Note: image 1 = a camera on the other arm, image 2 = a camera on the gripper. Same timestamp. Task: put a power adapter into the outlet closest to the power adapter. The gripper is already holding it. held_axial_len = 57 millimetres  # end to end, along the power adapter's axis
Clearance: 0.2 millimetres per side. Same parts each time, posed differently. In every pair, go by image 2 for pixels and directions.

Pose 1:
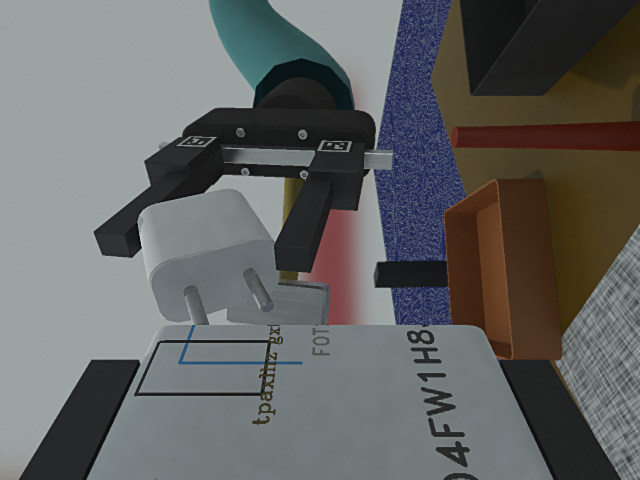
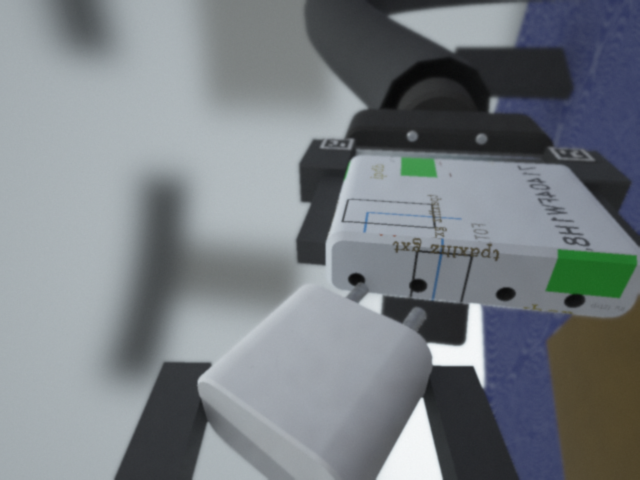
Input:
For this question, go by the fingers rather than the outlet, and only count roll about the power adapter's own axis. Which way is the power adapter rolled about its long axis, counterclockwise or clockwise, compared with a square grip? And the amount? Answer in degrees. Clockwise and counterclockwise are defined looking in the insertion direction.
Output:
counterclockwise, 0.8°

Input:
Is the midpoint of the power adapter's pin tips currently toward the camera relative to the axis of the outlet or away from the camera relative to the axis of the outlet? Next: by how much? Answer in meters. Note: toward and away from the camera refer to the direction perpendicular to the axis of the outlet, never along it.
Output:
away, 0.0025 m

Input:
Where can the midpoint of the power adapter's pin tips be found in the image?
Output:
(390, 299)

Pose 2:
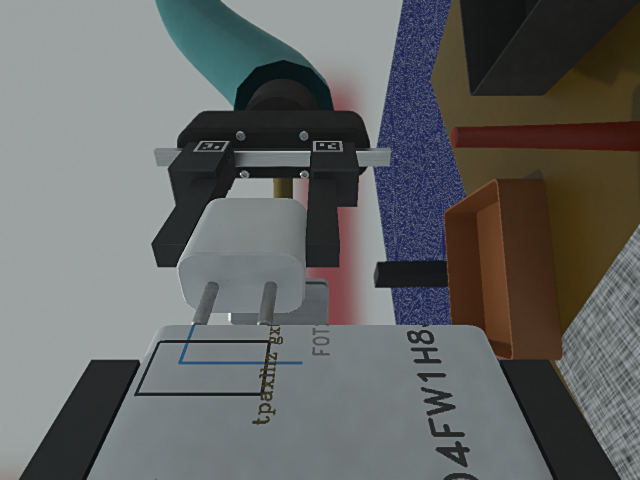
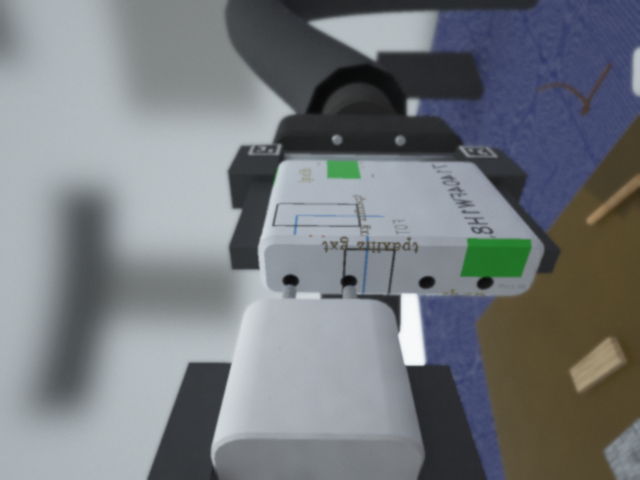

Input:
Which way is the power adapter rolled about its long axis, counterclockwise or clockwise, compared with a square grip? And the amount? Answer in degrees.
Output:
0.0°

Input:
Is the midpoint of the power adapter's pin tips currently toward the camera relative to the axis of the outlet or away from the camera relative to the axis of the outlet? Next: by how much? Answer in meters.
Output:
away, 0.0001 m

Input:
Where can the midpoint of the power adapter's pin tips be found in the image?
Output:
(319, 289)

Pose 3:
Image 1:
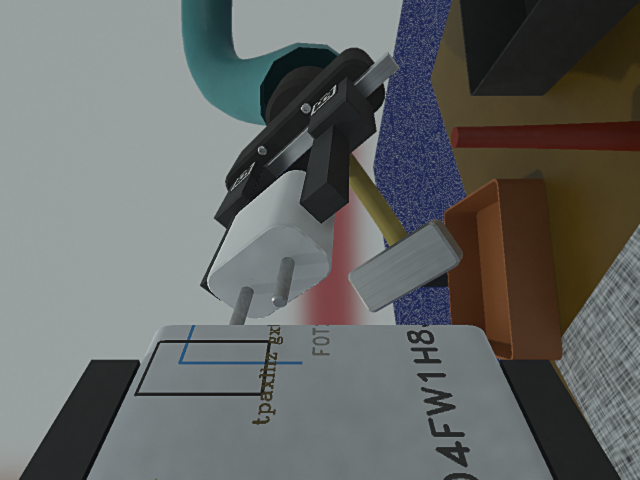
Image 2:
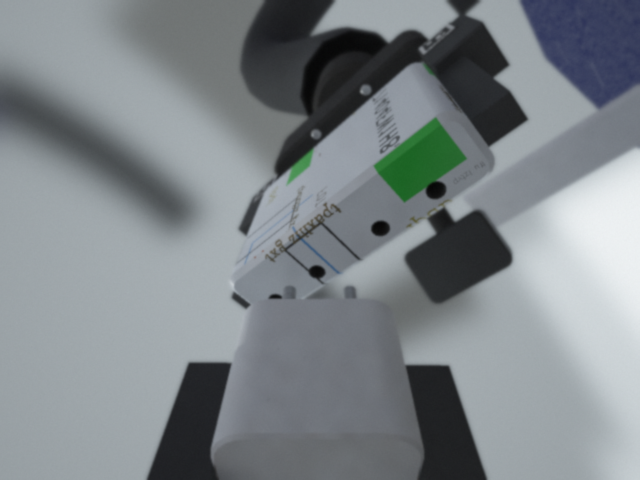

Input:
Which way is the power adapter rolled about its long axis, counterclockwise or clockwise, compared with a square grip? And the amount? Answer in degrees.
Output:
counterclockwise, 1.1°

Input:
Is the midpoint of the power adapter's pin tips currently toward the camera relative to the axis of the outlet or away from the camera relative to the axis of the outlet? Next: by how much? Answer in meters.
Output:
toward, 0.0033 m

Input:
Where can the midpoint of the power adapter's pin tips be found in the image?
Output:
(319, 289)

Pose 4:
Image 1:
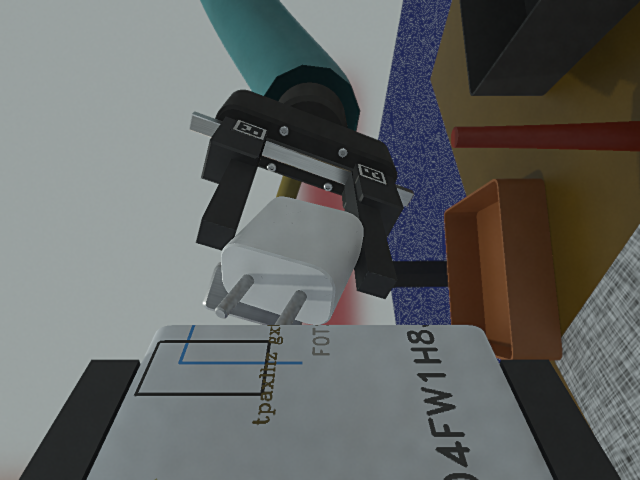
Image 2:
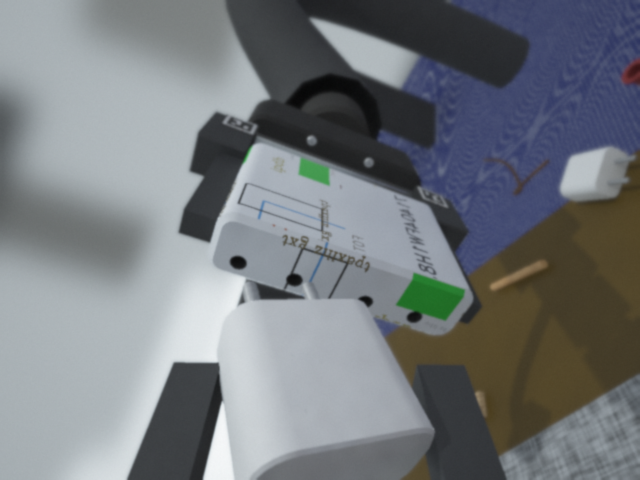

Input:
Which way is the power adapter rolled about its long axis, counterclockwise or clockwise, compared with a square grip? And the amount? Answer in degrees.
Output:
clockwise, 16.8°

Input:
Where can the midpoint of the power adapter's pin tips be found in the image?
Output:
(279, 285)

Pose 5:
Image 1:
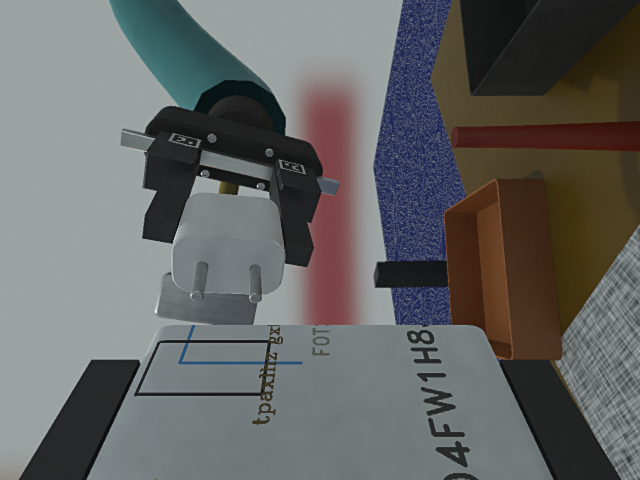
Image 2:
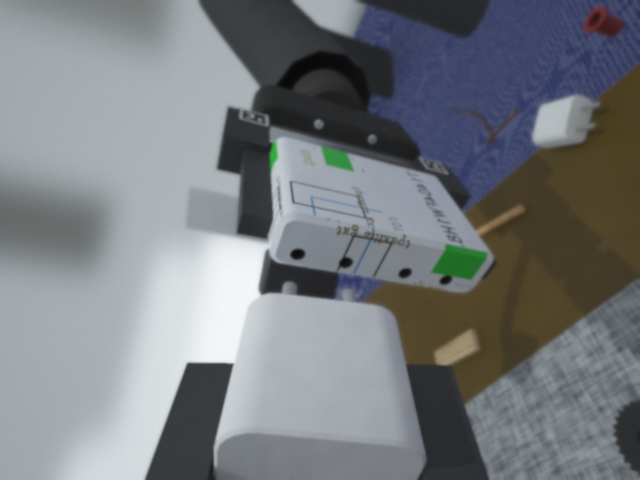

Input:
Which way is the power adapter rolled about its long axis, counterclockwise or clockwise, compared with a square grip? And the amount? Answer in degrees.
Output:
clockwise, 8.0°

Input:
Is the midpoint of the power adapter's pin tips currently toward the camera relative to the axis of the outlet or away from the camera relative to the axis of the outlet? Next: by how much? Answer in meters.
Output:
toward, 0.0064 m

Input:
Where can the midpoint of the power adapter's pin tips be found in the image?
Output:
(319, 289)

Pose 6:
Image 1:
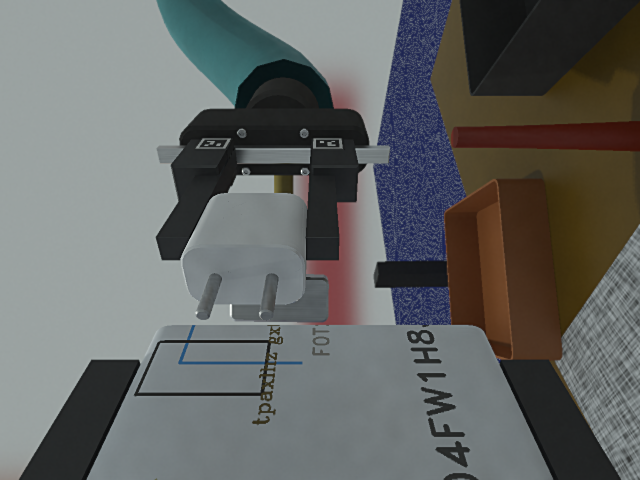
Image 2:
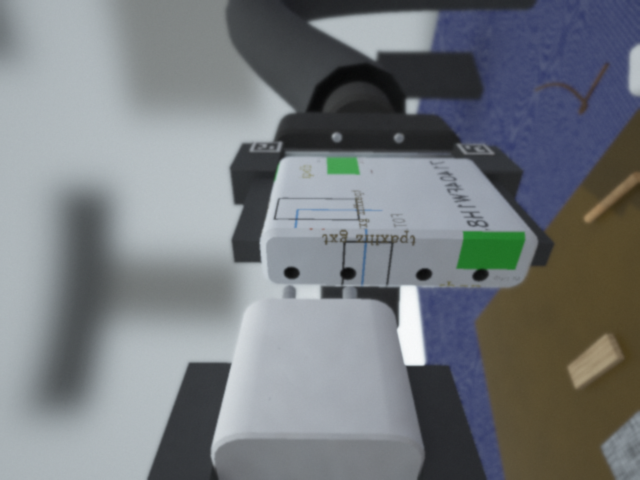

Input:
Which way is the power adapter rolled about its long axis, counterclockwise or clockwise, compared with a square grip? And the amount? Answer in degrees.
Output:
0.0°

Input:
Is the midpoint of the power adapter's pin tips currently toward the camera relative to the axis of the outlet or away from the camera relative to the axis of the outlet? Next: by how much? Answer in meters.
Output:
0.0000 m

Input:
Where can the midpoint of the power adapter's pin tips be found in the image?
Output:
(319, 289)
